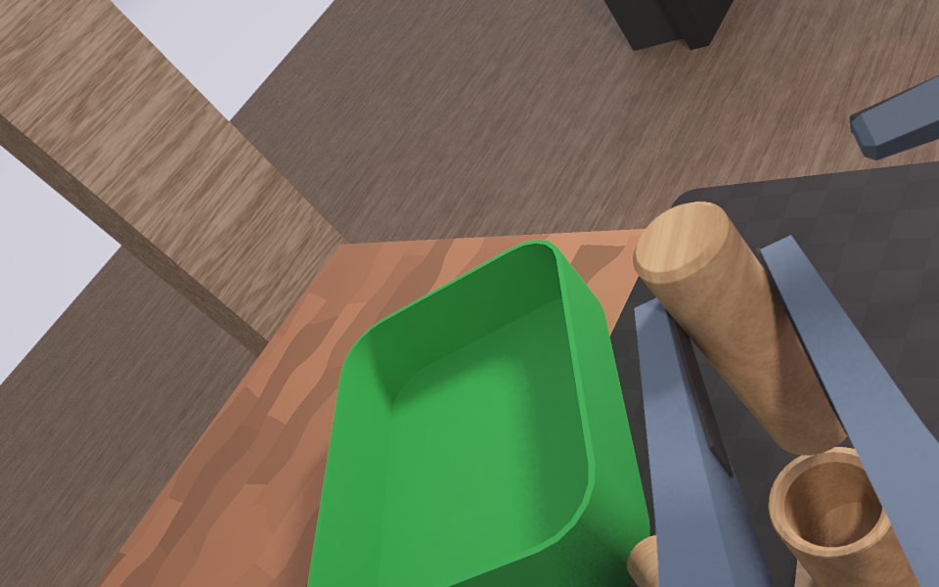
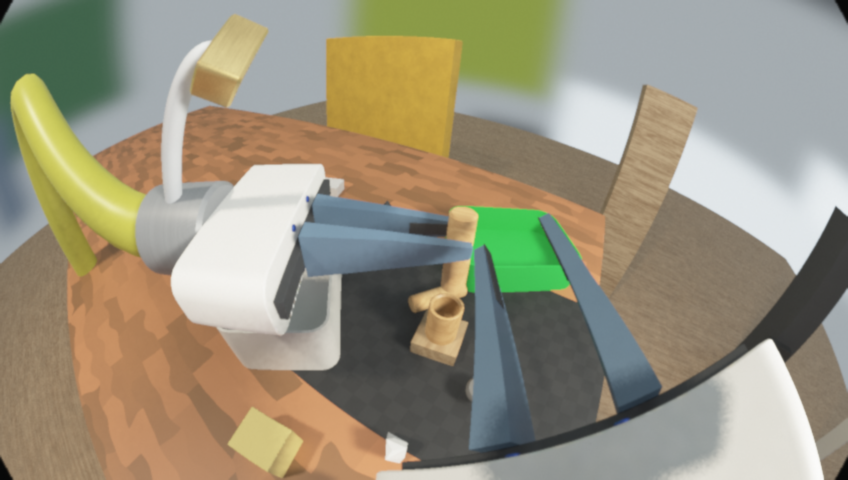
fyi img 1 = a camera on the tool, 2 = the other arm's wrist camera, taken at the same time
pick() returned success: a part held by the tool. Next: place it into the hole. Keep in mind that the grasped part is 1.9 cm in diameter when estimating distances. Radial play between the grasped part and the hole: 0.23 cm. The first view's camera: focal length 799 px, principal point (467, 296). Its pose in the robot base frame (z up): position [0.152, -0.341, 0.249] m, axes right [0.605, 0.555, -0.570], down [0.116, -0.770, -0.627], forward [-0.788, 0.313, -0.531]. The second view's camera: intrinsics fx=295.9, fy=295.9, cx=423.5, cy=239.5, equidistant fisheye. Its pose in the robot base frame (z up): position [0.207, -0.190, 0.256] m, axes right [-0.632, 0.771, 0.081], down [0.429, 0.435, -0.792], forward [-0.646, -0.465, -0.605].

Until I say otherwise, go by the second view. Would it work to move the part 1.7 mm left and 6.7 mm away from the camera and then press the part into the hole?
No. Tilt the part's tail end 2° right and 2° toward the camera, pivoting on its tip. Then make that move, and guide it straight in.
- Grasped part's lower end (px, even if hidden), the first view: (813, 420)
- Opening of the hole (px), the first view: (829, 499)
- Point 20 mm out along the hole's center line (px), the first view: (801, 458)
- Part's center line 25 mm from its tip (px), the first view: (768, 360)
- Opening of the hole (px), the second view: (446, 305)
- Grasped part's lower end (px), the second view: (452, 286)
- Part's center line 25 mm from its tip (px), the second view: (456, 261)
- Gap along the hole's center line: 31.7 mm
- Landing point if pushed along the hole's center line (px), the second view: (447, 311)
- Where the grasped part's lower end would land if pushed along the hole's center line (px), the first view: (857, 490)
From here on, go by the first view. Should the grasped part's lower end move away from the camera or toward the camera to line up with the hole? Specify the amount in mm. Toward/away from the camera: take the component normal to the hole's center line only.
1.2 mm away
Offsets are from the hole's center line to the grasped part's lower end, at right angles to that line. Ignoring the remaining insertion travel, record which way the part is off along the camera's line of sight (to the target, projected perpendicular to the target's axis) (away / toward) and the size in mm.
Toward, 1.2 mm
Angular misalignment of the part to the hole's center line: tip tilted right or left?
Right
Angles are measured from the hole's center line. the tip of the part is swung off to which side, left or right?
right
